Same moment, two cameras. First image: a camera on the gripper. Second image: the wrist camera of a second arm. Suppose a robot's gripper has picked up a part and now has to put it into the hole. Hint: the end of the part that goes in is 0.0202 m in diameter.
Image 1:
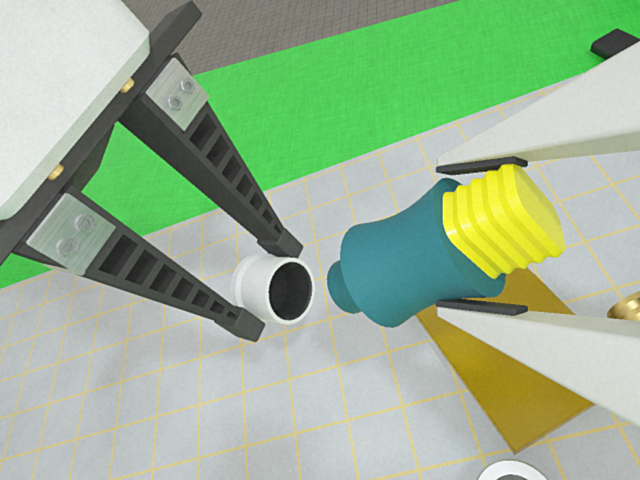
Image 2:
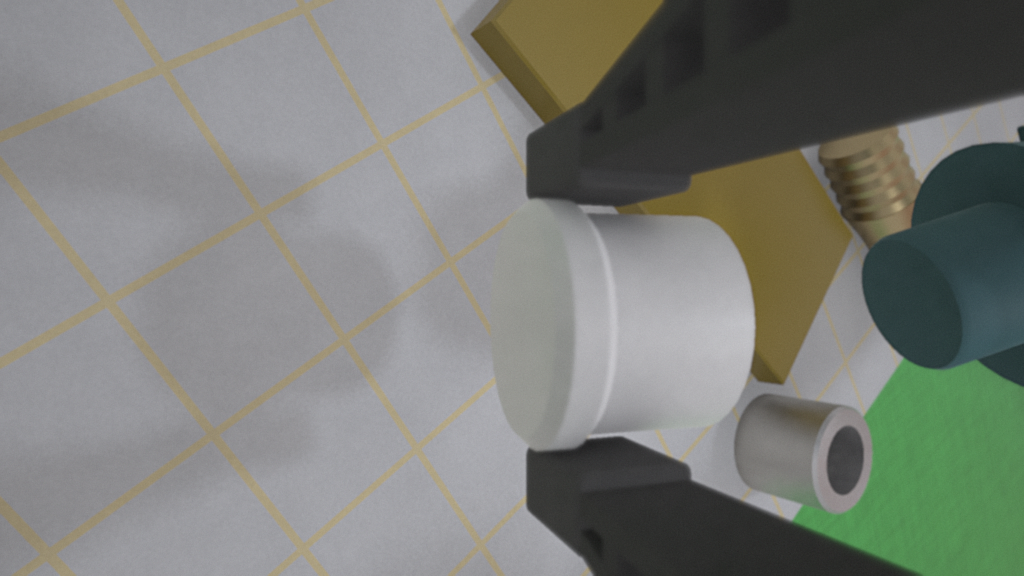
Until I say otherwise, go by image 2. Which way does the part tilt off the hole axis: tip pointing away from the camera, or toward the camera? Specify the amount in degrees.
away, 13°
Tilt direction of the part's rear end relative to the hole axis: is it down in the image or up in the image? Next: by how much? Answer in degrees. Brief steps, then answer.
Tip at (907, 304)
10 mm back along its center line: (970, 282)
If it were straight, that would be at (961, 303)
The difference has a component of 20.7 px up in the image
At about 6.92 px/mm, that's 20.7 / 6.92 = 3.0 mm
Its rear end leans asin(3.0 / 10) = 17° that way, so its tip points down in the image
Final answer: up, 17°
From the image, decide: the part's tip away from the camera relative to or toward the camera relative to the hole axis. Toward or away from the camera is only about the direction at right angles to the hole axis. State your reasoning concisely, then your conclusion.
Image 2: tip at (907, 304), hole at (688, 321)
Image 1: tip at (345, 287), hole at (291, 291)
Let g be the gap along the axis, d the offset away from image 2's camera, and s the offset downward in image 2
s ≈ -1.9 mm
In image 2 it looks 30.0 mm out along the axis: 0.86 g - 0.52 d - 0.01 s = 30.0
In image 1 it looks 19.6 mm out along the axis: 0.67 g + 0.66 d - 0.33 s = 19.6
Solving: g = 32.4 mm, d = -4.1 mm
Final answer: toward
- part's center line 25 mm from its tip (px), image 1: (399, 265)
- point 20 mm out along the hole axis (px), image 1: (325, 295)
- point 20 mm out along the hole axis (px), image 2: (812, 319)
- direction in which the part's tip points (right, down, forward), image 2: [-0.95, 0.31, -0.07]
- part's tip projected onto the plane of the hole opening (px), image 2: (706, 306)
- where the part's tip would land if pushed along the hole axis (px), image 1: (287, 281)
